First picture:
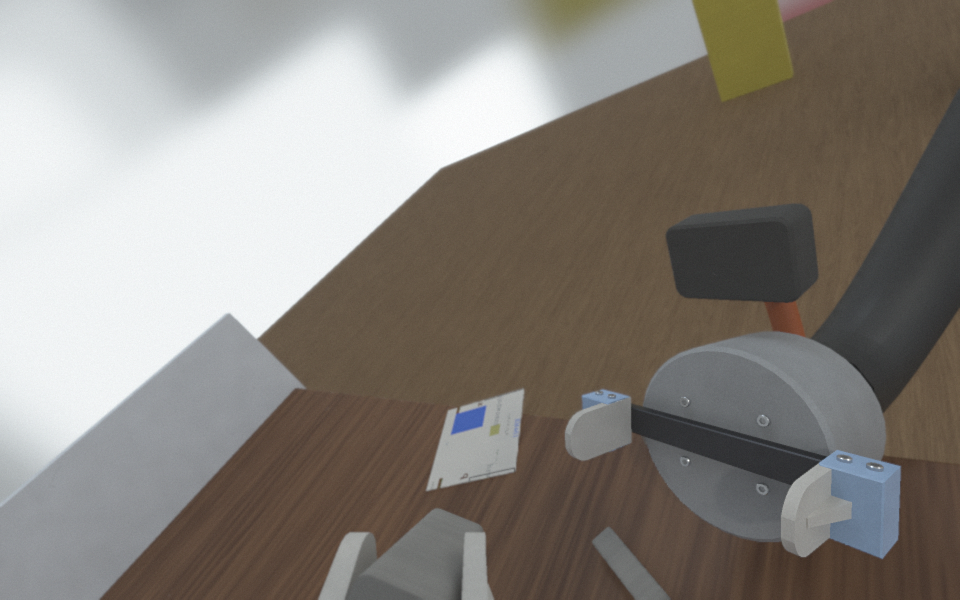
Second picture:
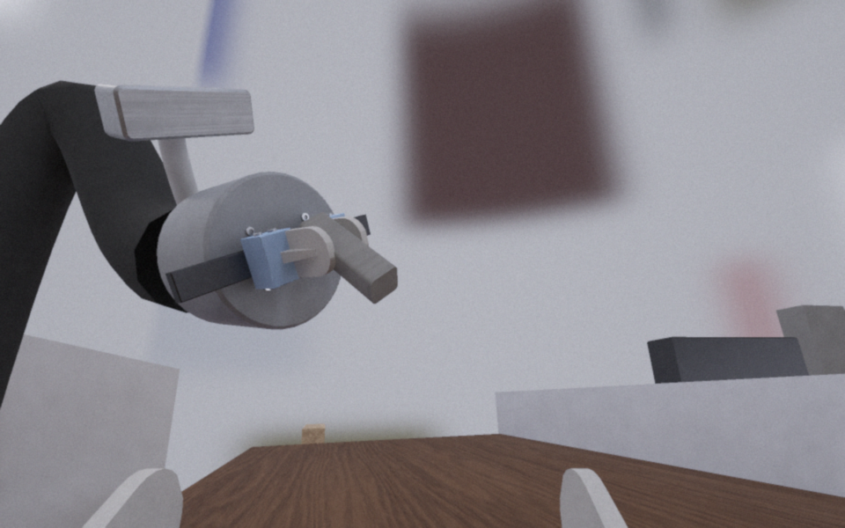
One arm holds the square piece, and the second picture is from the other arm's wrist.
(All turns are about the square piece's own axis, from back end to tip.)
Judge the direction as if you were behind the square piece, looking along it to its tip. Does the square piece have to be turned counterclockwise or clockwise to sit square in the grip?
counterclockwise
